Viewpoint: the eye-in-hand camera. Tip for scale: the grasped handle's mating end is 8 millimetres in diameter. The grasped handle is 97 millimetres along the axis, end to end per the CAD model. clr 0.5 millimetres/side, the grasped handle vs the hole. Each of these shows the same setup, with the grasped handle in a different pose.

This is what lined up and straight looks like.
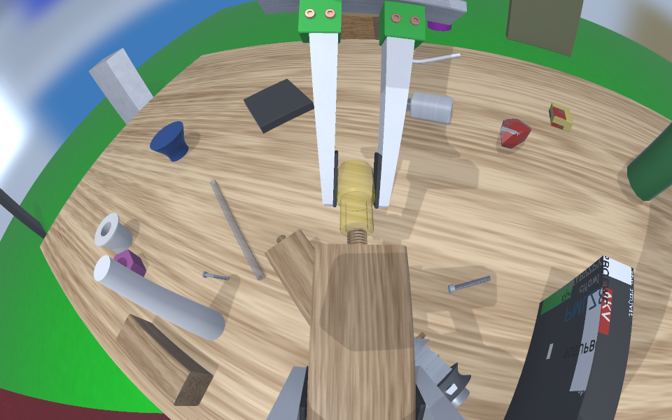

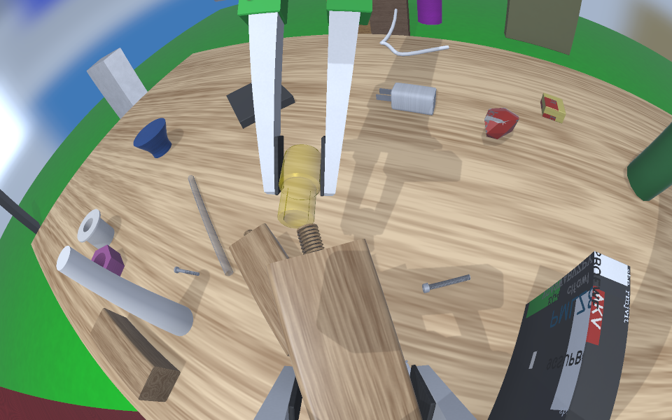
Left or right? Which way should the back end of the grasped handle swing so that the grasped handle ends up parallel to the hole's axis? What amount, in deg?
left, 19°

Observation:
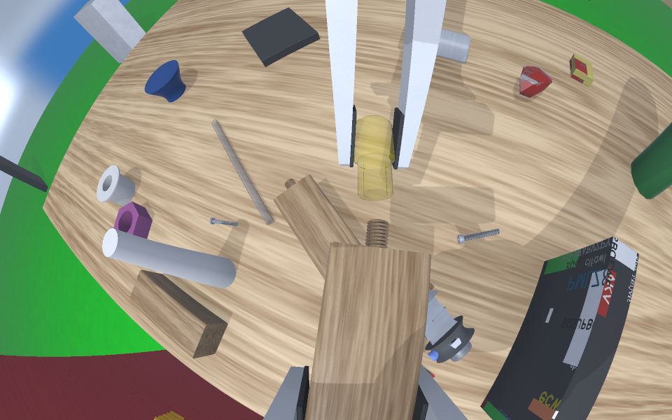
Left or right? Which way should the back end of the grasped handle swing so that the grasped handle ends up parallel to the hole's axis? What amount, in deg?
right, 6°

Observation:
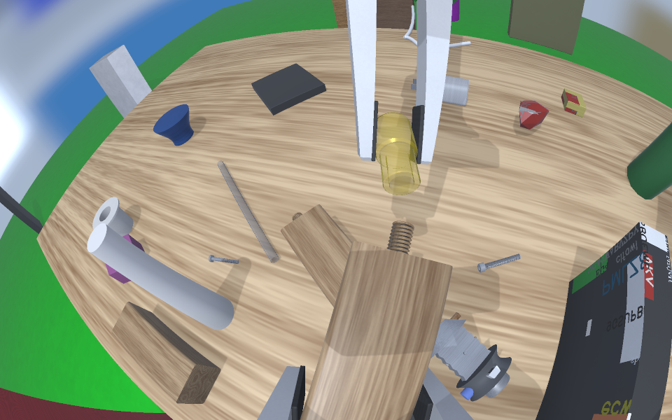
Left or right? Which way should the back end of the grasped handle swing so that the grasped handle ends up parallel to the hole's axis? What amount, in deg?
right, 19°

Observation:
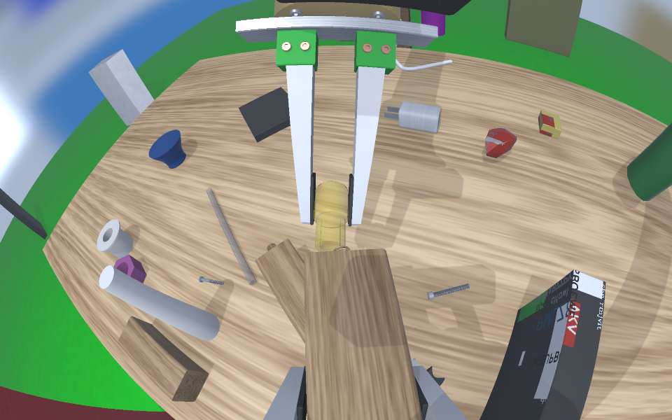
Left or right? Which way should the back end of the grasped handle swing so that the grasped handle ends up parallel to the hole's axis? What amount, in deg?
left, 5°

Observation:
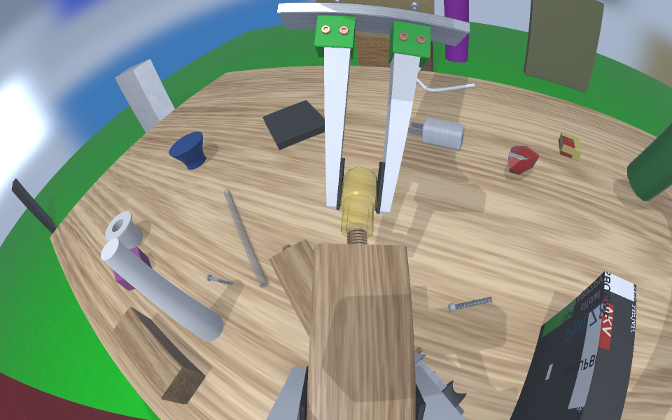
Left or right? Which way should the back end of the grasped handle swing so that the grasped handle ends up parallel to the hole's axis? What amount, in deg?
left, 5°

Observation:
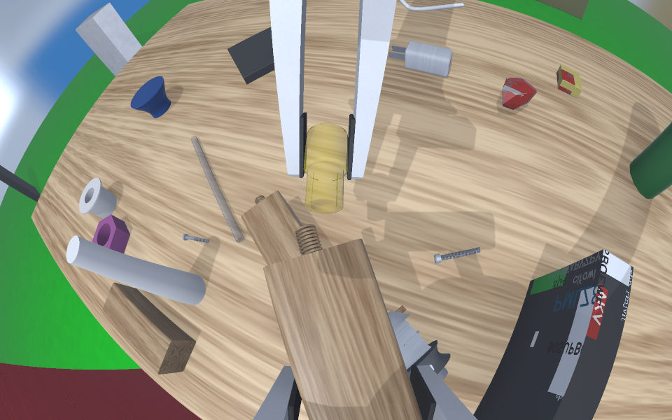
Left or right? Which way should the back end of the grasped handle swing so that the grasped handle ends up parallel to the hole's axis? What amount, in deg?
left, 19°

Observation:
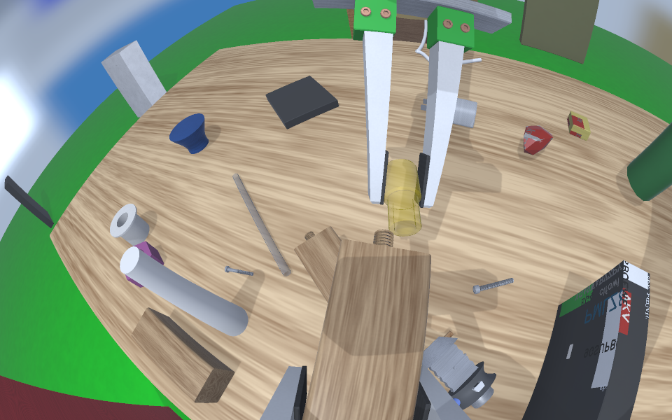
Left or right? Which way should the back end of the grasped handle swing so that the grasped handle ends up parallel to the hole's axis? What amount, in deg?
right, 7°
